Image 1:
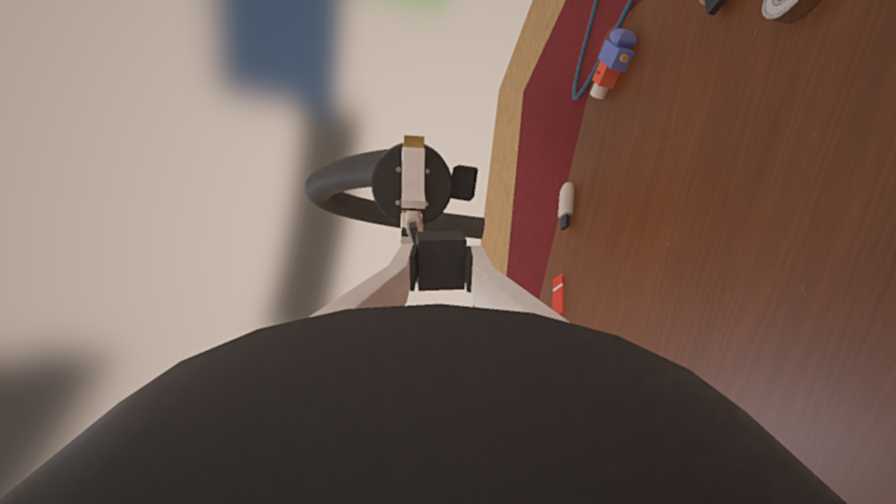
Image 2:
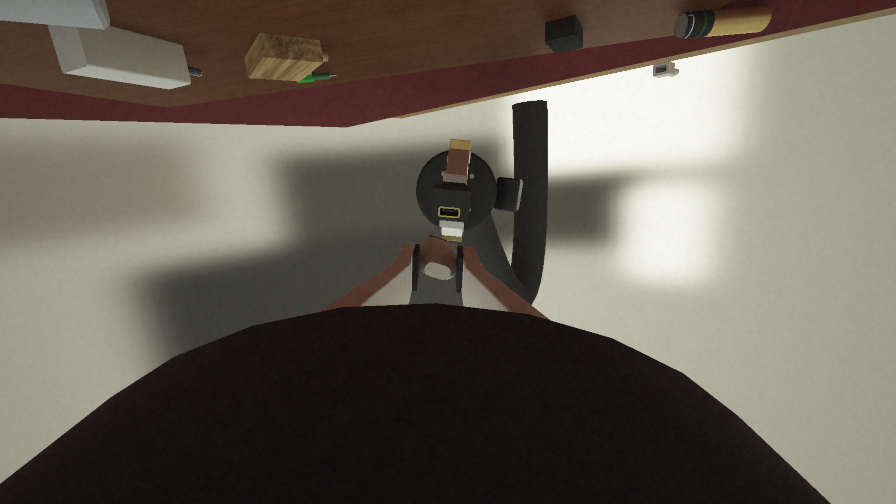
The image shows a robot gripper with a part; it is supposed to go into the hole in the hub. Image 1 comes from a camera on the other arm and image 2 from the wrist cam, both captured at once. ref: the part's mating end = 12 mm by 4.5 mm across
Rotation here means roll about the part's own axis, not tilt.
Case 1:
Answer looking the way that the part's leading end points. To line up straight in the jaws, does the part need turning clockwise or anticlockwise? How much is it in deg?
16° anticlockwise
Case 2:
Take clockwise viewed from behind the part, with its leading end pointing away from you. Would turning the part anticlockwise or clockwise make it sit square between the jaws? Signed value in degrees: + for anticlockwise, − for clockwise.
16
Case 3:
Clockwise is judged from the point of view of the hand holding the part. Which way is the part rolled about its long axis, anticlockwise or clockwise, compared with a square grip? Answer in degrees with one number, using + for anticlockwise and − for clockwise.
-16
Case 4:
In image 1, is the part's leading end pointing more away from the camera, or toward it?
toward
